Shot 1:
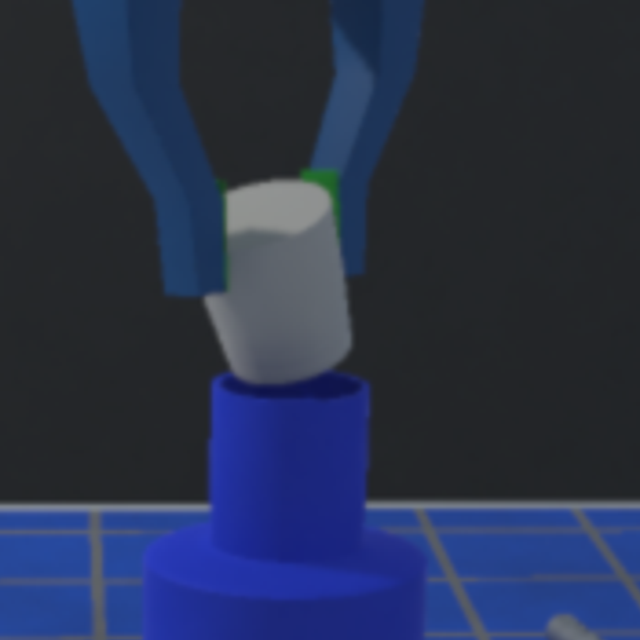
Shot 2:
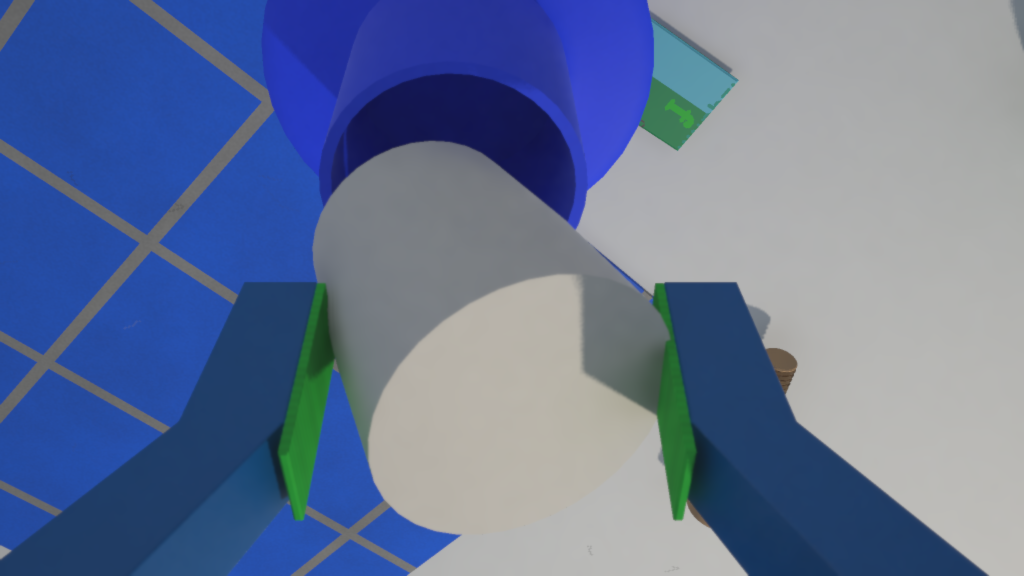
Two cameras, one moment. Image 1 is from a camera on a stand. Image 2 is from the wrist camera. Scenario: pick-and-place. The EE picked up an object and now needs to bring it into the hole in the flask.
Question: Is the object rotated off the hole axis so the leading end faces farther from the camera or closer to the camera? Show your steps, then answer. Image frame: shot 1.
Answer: If it were straight, the object would be seen about 78° from end-on
It's seen about 63° from end-on
Its rear end leans 78 - 63 = 15° closer to the camera, so its leading end points farther from the camera
=> Farther
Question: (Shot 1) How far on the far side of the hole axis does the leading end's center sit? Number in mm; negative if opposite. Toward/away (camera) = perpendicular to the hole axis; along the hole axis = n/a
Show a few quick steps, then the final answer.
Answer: Shot 1: leading end at (291, 353), hole at (291, 384)
Shot 2: leading end at (419, 239), hole at (453, 188)
Let g be the gap along the axis, d the offset away from shot 1's camera, and s the offset to the right in shot 1
s ≈ -0.1 mm
In shot 1 it looks 7.2 mm out along the axis: 0.98 g + 0.22 d = 7.2
In shot 2 it looks -4.1 mm across the axis (right is positive): -0.7 d - 0.71 s = -4.1
Solving: g = 6.0 mm, d = 6.0 mm
=> 6.0
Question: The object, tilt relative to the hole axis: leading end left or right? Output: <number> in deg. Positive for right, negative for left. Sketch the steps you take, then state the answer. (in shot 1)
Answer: Leading end at (291, 353)
30 mm back along its center line: (262, 236)
If it were straight, that would be at (295, 222)
The difference has a component of 32.4 px left
At about 4.5 px/mm, that's 32.4 / 4.5 = 7.2 mm
Its rear end leans asin(7.2 / 30) = 14° that way, so its leading end points right
=> 14
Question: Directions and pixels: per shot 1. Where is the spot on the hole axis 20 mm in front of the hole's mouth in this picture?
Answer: (293, 297)
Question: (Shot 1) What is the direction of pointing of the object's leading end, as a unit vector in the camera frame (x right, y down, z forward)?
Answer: [0.18, 0.87, 0.46]
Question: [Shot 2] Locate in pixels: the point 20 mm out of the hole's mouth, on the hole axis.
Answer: (450, 274)
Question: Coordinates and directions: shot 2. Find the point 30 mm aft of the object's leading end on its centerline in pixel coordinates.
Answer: (508, 382)
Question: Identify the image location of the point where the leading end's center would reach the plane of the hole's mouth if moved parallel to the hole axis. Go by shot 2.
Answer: (421, 215)
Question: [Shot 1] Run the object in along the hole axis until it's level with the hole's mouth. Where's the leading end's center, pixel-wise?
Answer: (290, 379)
